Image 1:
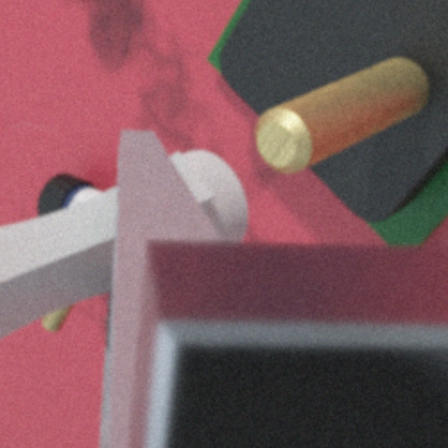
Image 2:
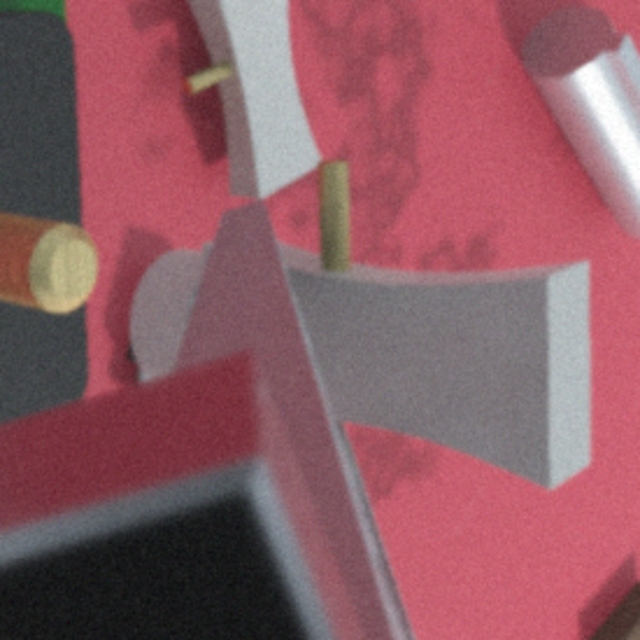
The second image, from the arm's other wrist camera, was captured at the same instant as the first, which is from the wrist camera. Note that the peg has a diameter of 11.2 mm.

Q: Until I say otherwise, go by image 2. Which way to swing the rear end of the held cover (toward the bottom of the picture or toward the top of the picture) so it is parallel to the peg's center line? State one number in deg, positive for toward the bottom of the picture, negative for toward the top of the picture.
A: 3
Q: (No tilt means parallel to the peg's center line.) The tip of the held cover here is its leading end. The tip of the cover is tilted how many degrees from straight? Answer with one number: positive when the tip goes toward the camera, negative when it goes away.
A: +3°
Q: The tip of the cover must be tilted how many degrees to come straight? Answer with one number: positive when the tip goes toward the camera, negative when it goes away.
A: -3°
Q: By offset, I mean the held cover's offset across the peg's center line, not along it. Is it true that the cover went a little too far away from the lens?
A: No
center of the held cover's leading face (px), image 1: (209, 201)
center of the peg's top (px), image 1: (276, 144)
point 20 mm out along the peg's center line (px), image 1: (198, 180)
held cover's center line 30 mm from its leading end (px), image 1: (48, 266)
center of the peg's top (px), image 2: (73, 270)
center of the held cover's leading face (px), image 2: (176, 318)
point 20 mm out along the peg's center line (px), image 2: (185, 293)
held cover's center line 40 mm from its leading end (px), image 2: (491, 362)
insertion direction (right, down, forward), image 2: [-0.75, -0.12, 0.65]
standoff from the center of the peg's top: 23 mm
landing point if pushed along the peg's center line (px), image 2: (45, 289)
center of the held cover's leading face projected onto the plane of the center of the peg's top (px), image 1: (300, 157)
